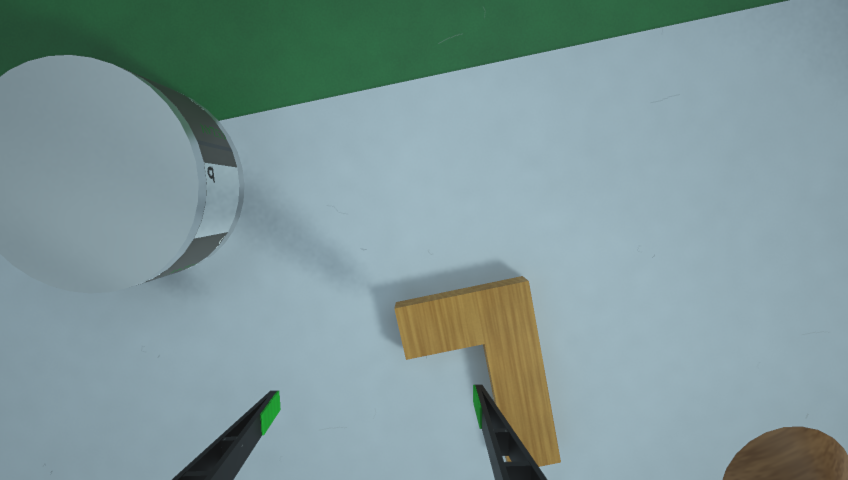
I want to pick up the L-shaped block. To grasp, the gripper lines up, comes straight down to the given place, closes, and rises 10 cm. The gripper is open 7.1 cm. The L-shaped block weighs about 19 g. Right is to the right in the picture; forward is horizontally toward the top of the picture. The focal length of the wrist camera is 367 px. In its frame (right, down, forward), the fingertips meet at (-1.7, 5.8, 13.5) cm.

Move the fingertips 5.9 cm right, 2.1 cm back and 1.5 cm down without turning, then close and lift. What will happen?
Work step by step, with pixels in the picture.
Open fingertips: (438, 426) and (608, 421)
Their height above the table: 2.8 cm
Way in: clear.
Between the pads: nothing. They close 1.8 cm short of it.
Answer: The fingers miss it, and close on air.

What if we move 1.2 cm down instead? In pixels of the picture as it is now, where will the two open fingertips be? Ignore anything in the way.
(291, 383) and (468, 378)

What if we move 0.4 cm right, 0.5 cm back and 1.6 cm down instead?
(305, 389) and (477, 384)
